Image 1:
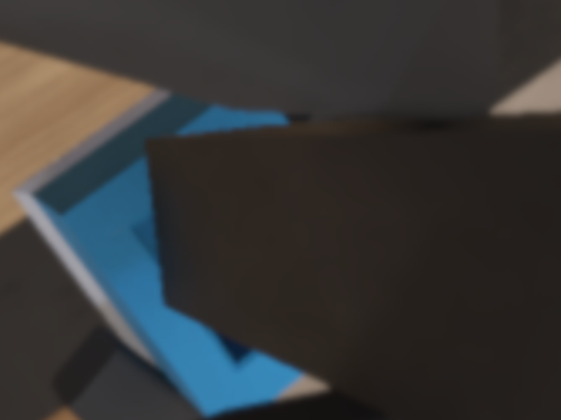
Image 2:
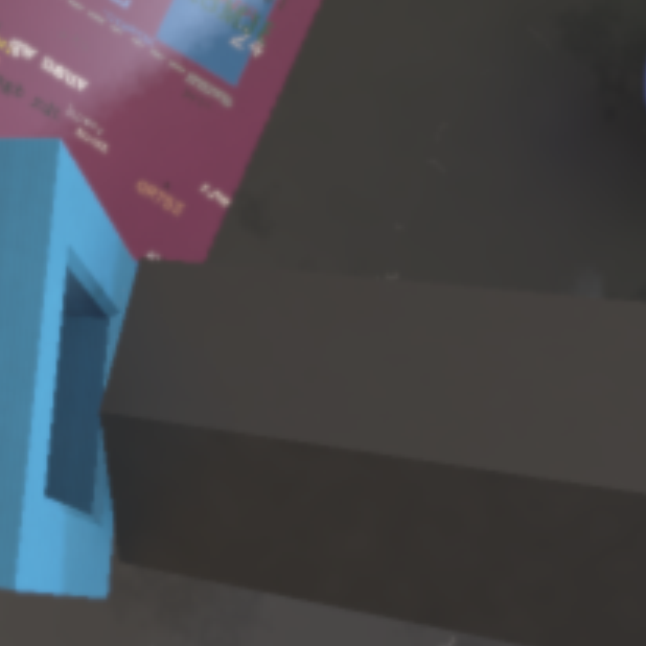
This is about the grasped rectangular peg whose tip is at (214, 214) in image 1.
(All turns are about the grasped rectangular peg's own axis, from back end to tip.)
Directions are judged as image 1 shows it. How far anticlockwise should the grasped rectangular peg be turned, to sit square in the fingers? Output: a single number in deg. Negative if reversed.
-8
